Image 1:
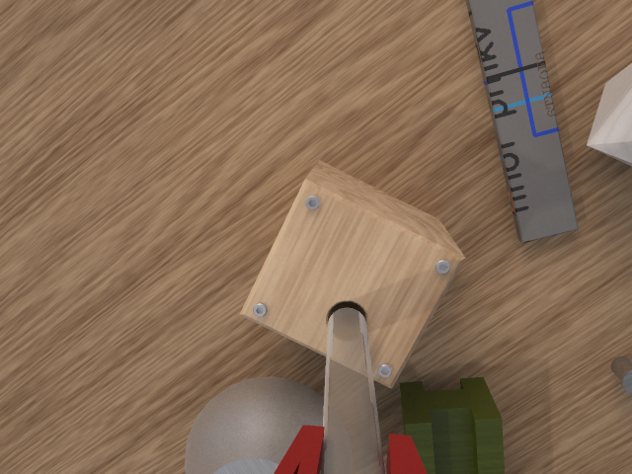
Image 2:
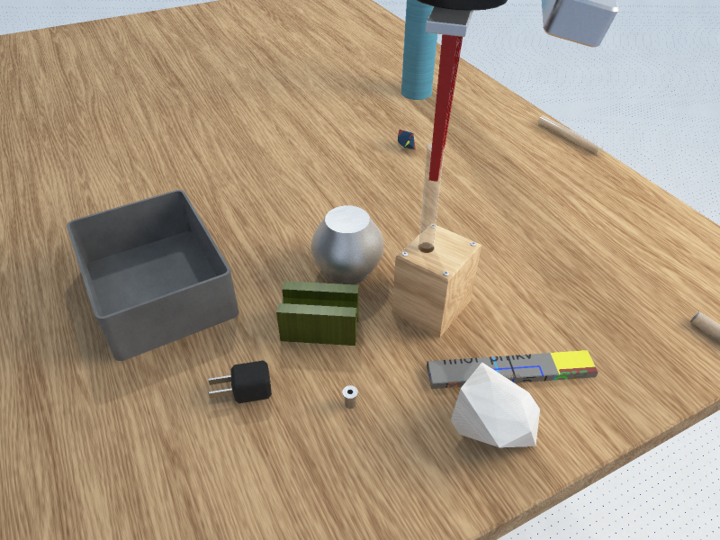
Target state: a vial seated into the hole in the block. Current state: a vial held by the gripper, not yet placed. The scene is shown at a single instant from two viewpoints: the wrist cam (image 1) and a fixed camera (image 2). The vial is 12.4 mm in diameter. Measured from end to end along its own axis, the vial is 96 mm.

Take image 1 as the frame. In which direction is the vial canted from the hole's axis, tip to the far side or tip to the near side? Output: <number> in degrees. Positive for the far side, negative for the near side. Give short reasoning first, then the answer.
If it were straight, the vial would be seen about 20° from end-on
It's seen about 21° from end-on
Its back end leans 21 - 20 = 1° to the far side, so its tip points to the near side
Answer: -1

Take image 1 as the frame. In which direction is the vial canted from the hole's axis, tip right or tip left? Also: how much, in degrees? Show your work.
Tip at (347, 325)
50 mm back along its center line: (349, 398)
If it were straight, that would be at (342, 396)
The difference has a component of 7.7 px right
At about 4.16 px/mm, that's 7.7 / 4.16 = 1.9 mm
Its back end leans asin(1.9 / 50) = 2° that way, so its tip points left
Answer: 2° left
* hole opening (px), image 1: (347, 321)
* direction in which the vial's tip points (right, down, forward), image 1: [0.04, -0.21, 0.98]
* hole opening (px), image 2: (426, 247)
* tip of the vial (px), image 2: (426, 244)
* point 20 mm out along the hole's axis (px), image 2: (428, 229)
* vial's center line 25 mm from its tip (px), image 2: (428, 221)
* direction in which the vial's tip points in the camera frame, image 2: [0.01, 0.70, 0.71]
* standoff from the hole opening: 3.5 mm
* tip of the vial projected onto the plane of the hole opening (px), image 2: (426, 247)
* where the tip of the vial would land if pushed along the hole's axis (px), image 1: (347, 321)
